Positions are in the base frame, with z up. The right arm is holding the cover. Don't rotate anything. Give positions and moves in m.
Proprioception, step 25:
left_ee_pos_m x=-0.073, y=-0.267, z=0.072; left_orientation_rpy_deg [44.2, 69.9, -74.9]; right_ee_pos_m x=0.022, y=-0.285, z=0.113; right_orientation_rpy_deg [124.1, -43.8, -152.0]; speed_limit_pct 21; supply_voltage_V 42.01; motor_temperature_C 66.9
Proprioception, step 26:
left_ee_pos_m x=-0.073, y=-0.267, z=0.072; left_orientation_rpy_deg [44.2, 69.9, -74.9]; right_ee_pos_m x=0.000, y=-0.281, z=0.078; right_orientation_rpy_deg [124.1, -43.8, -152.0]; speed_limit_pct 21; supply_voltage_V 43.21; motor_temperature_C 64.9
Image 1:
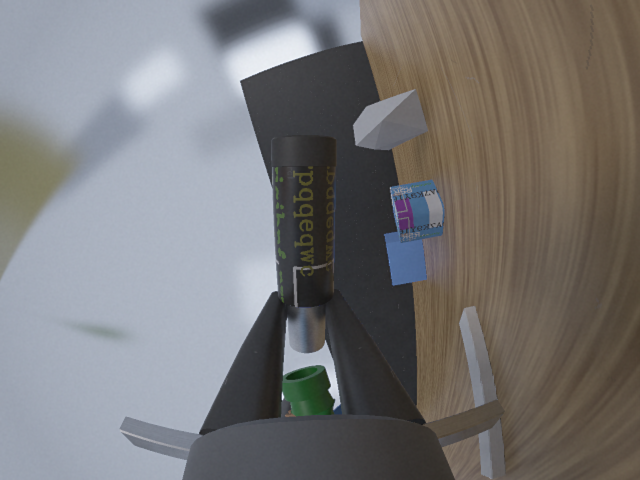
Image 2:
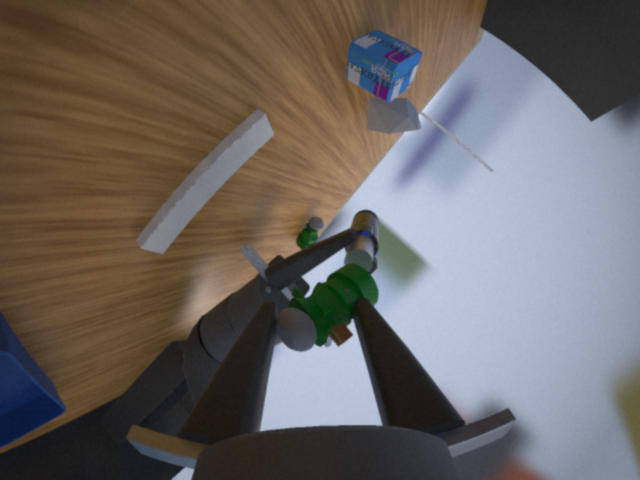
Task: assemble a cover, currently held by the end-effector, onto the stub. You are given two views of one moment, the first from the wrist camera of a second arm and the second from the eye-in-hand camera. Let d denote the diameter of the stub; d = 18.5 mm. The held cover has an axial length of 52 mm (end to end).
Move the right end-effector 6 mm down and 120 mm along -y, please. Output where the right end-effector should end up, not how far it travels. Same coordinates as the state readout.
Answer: x=0.000, y=-0.401, z=0.072
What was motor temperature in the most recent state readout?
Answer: 64.9 C
